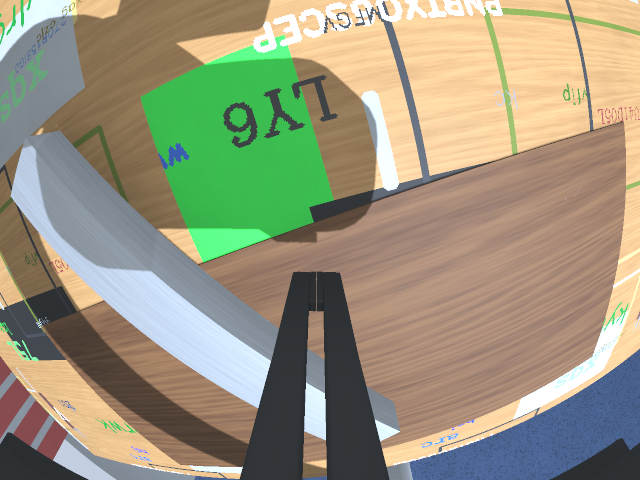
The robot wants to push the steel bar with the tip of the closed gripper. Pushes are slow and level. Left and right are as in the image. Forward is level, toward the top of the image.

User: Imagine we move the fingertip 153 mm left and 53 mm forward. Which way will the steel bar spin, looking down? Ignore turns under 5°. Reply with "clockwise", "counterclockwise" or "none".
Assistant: counterclockwise
